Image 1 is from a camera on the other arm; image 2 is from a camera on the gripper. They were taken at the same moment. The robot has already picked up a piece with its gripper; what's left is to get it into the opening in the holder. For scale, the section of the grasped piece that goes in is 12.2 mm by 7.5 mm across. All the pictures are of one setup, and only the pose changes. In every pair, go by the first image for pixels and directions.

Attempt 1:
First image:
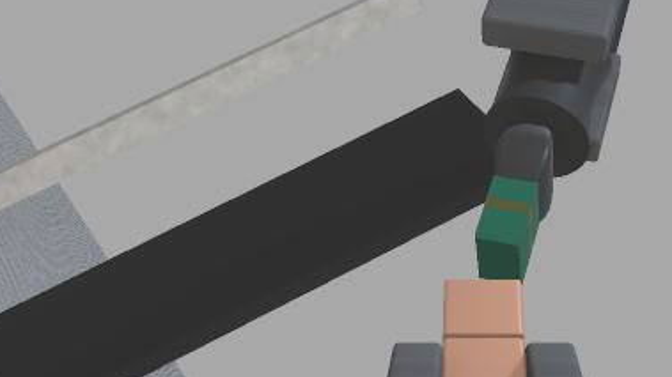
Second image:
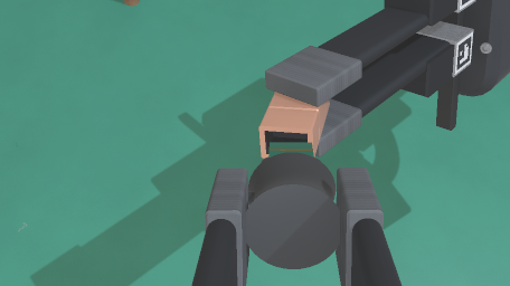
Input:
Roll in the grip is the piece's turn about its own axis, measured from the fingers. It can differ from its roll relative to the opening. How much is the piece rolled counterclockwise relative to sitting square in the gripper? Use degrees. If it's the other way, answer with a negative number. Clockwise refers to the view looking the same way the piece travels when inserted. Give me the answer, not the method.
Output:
-1
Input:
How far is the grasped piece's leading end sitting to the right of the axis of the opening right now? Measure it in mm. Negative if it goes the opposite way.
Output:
+2.7
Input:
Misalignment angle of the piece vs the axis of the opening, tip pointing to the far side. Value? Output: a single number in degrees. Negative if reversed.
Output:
+12

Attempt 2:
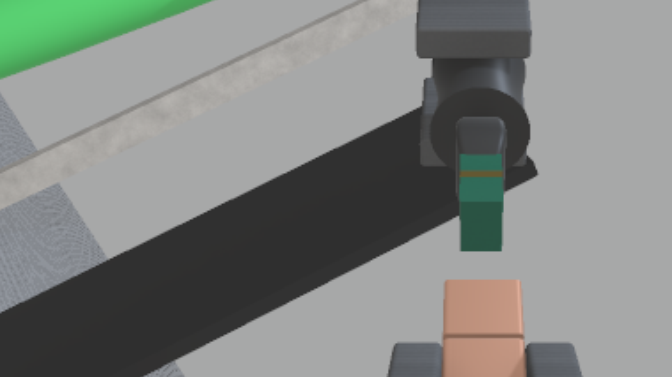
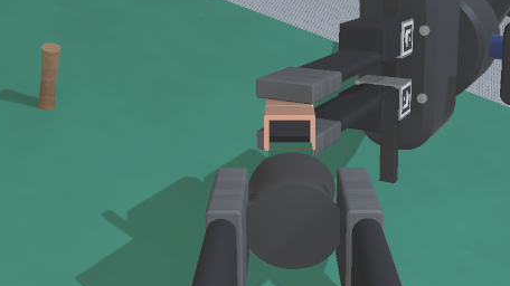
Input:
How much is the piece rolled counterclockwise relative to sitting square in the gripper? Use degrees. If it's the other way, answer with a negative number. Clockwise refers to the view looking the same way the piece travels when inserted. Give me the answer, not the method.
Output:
0
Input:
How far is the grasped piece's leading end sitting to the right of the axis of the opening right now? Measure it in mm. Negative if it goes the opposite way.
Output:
0.0
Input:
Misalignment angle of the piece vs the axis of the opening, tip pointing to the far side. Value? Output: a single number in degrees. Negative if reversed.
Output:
0

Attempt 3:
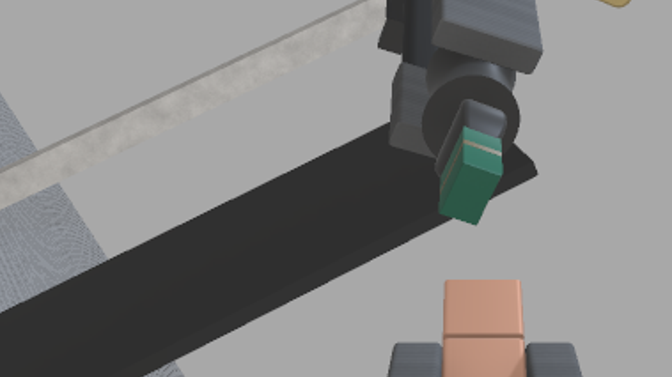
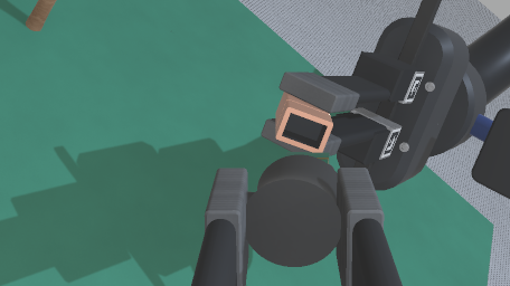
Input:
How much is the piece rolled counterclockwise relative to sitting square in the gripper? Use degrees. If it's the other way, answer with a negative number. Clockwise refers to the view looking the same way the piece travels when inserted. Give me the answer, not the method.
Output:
+1
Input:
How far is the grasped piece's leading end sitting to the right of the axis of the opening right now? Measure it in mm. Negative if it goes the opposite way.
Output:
-1.9
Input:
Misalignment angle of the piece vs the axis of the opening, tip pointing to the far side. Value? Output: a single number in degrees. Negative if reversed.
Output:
-8

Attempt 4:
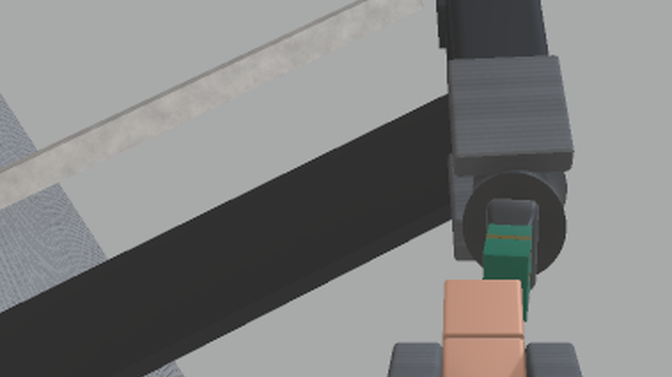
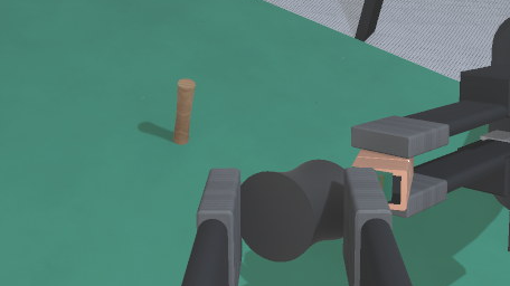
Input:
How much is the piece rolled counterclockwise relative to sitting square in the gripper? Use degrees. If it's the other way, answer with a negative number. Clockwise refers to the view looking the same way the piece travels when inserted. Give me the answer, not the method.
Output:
-3
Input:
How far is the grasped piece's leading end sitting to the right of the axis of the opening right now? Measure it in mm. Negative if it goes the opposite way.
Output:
+3.8
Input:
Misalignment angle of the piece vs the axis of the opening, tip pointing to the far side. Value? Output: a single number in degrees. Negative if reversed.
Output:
-20

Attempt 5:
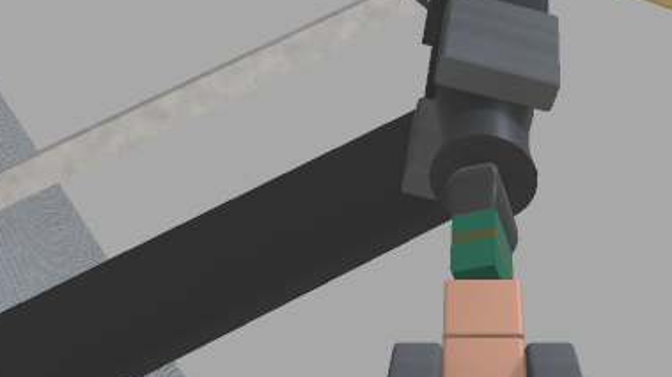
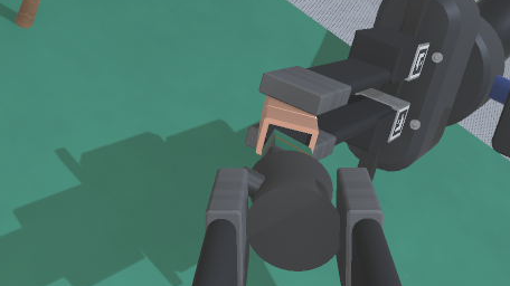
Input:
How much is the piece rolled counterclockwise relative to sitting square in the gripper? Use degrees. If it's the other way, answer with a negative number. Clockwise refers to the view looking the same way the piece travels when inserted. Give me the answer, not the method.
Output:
-30
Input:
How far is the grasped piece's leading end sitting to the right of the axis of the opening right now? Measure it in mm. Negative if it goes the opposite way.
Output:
0.0
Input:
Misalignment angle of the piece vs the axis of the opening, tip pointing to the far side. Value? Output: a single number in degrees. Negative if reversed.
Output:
+2

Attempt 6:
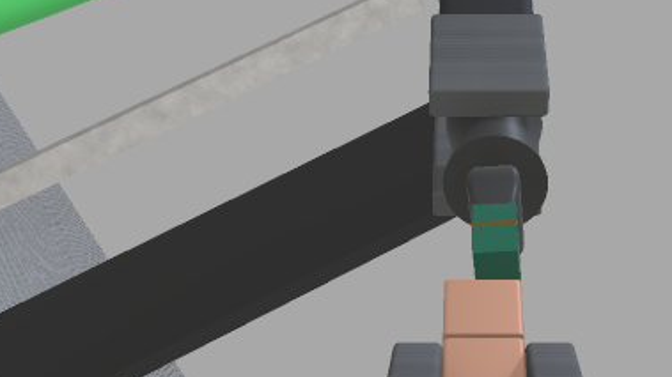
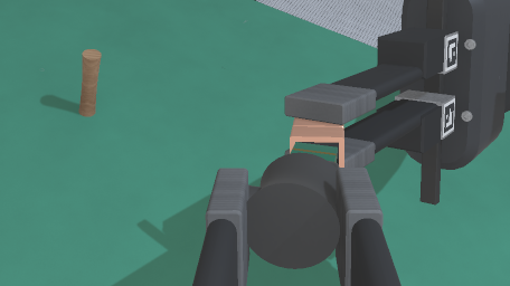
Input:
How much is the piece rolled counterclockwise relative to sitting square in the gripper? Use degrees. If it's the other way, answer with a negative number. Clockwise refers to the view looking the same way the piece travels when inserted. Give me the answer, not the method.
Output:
-5
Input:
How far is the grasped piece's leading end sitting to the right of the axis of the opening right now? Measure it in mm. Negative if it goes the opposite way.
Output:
+2.6
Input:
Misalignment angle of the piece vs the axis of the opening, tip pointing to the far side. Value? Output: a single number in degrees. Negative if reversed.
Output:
-5
